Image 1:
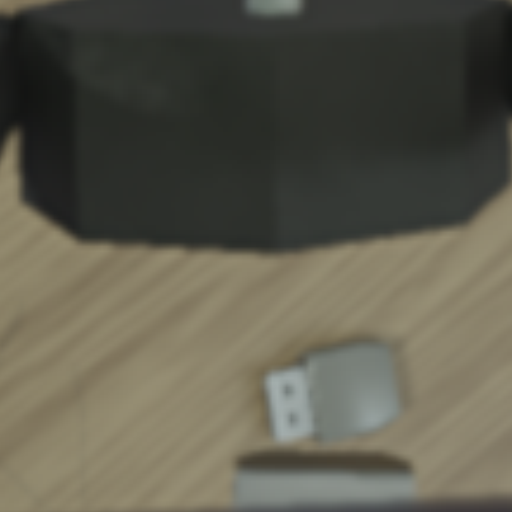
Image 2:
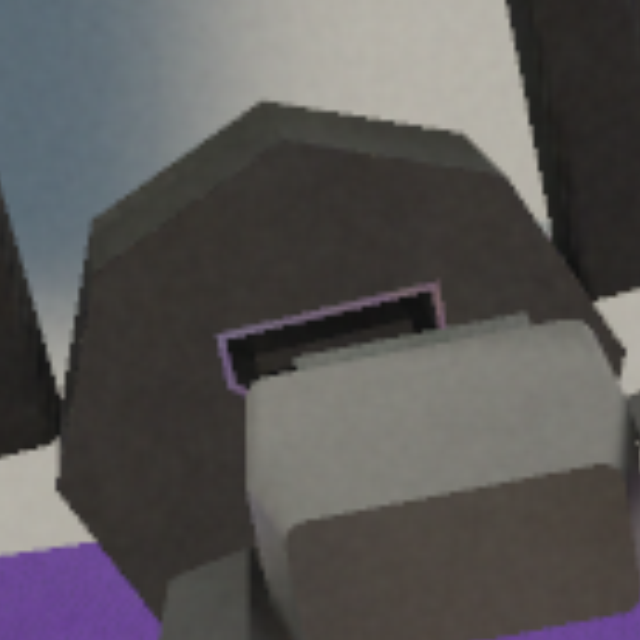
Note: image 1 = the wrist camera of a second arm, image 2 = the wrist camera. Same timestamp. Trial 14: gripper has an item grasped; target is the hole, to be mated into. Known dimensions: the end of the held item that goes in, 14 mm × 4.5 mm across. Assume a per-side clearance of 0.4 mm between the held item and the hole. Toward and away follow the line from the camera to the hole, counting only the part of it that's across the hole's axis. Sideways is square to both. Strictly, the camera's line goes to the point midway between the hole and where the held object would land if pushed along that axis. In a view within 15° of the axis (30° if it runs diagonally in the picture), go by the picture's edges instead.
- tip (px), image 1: (324, 460)
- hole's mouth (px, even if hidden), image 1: (277, 206)
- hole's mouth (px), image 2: (336, 349)
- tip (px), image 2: (416, 368)
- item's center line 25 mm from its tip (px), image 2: (459, 542)
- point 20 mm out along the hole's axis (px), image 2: (378, 444)
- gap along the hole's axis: 19.5 mm
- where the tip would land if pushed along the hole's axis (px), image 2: (370, 285)
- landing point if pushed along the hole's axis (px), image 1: (320, 216)
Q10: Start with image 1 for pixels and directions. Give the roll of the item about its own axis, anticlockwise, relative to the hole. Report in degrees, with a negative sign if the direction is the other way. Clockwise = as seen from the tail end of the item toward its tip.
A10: -1
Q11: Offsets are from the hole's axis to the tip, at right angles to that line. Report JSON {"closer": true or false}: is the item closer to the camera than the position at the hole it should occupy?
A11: {"closer": true}
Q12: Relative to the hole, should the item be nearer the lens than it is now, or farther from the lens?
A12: Farther
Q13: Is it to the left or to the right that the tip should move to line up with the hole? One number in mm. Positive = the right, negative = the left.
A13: -3.4
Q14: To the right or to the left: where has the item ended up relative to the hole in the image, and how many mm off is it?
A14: To the right, 3.4 mm
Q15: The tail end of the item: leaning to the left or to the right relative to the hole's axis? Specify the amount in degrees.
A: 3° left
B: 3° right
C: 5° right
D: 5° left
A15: D
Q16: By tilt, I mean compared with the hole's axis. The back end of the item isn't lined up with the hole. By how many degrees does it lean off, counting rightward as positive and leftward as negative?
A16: -5°
